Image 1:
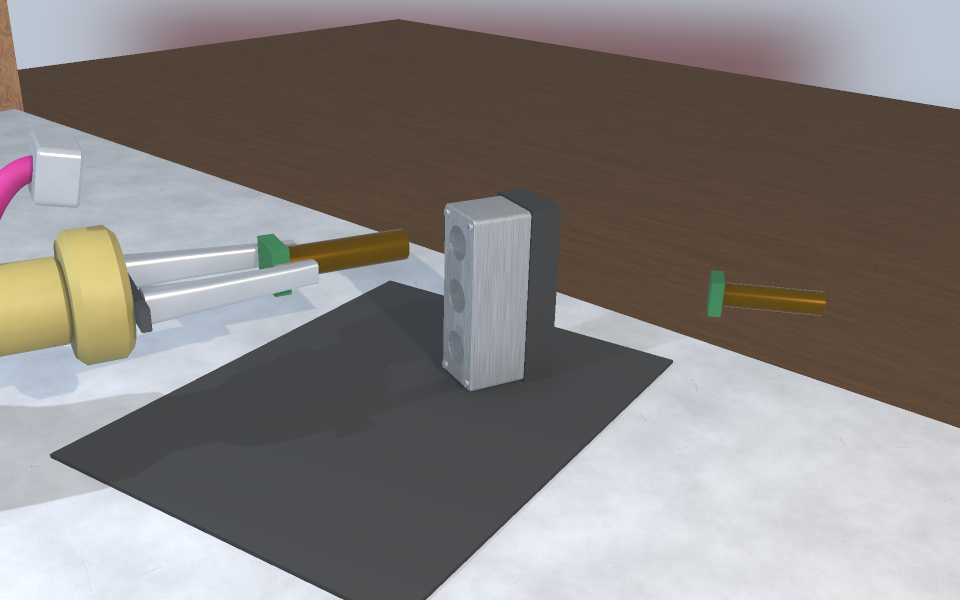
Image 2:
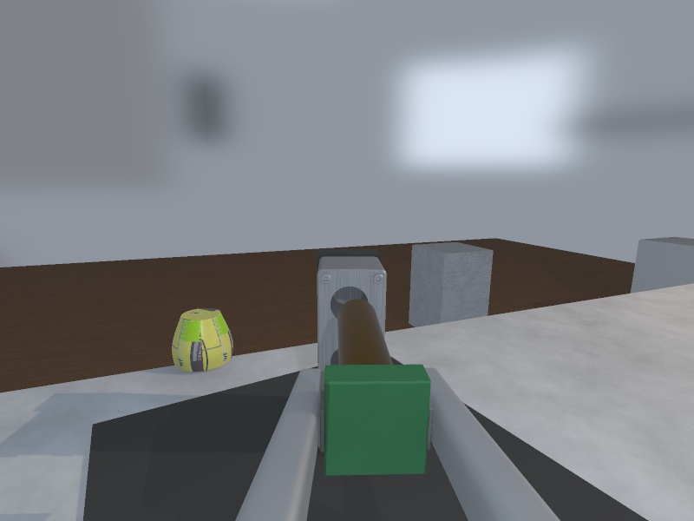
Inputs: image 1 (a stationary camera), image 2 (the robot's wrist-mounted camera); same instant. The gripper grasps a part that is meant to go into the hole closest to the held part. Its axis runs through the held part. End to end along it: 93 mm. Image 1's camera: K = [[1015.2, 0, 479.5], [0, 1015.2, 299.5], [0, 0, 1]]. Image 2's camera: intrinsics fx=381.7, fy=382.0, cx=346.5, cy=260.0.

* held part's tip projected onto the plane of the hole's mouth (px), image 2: [353, 294]
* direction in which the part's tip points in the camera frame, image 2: [-0.03, -0.20, 0.98]
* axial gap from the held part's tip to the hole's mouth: 41.9 mm
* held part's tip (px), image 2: [357, 317]
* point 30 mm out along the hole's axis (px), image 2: [351, 321]
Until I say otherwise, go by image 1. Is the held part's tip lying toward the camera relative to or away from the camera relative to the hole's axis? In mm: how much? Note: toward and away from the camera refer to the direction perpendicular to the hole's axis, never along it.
toward, 4.5 mm
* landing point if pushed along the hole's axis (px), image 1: [459, 235]
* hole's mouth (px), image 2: [349, 304]
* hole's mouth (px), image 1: [457, 243]
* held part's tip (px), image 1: [403, 244]
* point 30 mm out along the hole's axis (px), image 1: [417, 249]
